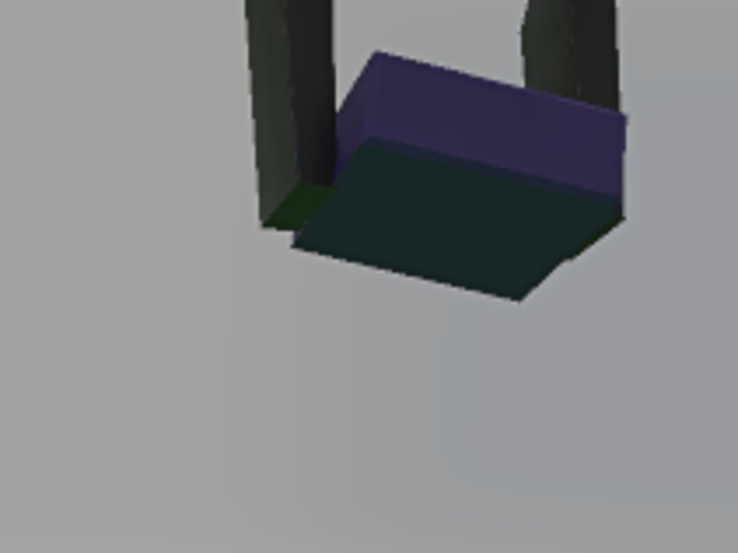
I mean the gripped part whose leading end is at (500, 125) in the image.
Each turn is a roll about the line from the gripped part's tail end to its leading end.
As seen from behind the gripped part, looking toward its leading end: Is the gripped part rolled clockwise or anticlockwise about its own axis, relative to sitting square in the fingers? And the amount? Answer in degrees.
Anticlockwise, 10°
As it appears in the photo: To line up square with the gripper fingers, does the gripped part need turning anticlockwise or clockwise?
Anticlockwise
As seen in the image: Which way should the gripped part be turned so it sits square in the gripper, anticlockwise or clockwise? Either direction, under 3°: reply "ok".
Anticlockwise
